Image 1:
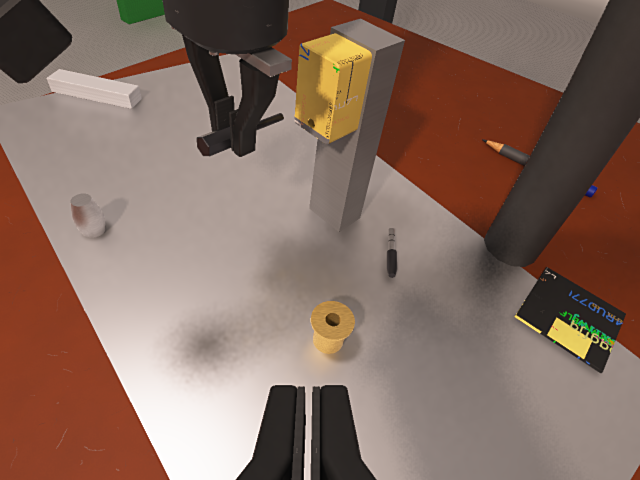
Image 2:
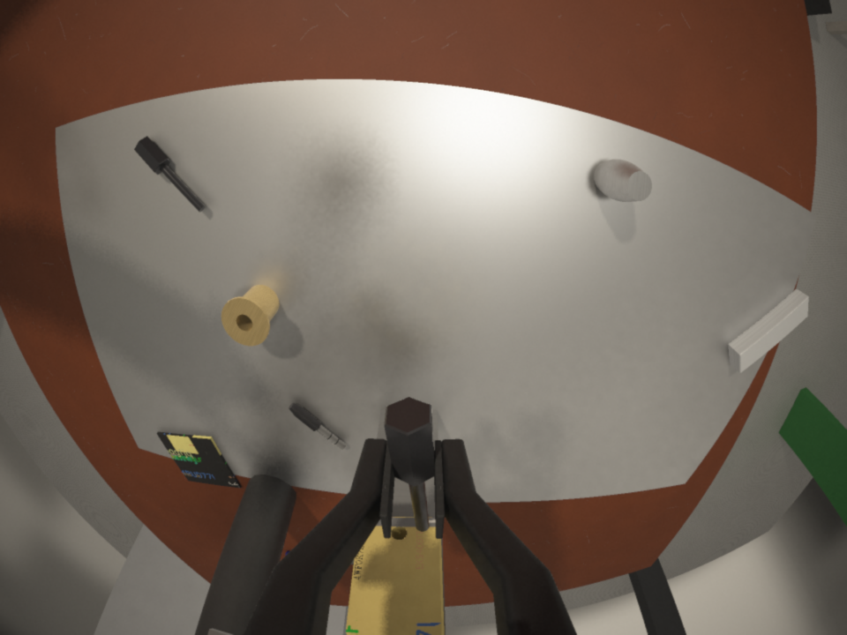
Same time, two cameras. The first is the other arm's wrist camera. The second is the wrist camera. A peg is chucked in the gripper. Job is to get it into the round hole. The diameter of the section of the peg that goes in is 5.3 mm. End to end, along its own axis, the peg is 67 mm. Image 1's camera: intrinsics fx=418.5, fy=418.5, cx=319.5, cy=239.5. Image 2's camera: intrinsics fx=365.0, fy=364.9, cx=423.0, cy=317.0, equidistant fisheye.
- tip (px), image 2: (422, 525)
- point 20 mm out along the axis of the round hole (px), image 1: (290, 132)
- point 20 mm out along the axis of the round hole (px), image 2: (396, 510)
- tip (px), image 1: (281, 116)
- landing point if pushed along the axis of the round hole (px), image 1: (302, 107)
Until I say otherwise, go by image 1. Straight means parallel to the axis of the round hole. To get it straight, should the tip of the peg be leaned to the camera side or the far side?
Lean it 5° to the camera side.
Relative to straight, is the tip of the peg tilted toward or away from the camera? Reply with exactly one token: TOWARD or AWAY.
AWAY
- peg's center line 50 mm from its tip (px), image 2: (412, 452)
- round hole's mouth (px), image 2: (399, 532)
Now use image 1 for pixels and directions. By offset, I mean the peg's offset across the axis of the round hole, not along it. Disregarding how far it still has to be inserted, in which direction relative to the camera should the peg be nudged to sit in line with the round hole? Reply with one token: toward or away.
toward
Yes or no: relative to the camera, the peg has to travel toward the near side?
Yes
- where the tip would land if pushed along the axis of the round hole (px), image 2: (422, 547)
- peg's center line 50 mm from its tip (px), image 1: (224, 138)
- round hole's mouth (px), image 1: (311, 123)
